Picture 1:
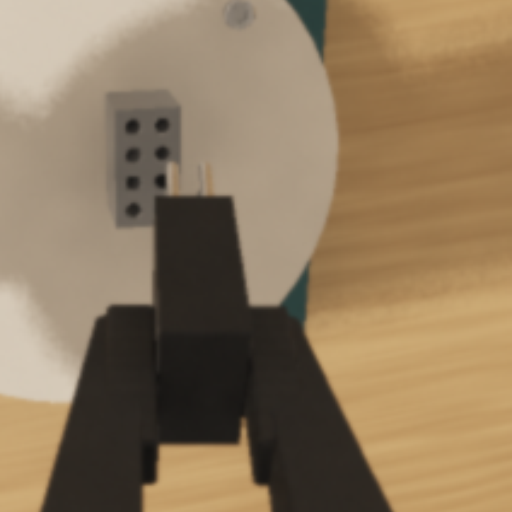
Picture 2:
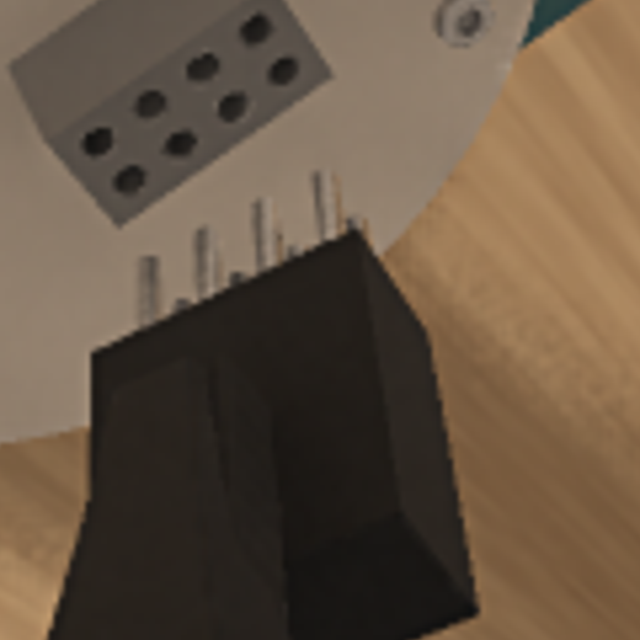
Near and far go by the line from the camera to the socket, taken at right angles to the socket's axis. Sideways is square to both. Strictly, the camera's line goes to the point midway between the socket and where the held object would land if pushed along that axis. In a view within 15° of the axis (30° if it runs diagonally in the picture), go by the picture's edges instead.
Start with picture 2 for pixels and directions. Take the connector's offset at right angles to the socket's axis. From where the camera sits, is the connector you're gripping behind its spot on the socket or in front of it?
Behind
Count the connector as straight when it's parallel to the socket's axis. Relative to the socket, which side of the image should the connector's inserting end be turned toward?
Left
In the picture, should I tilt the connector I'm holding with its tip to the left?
Yes
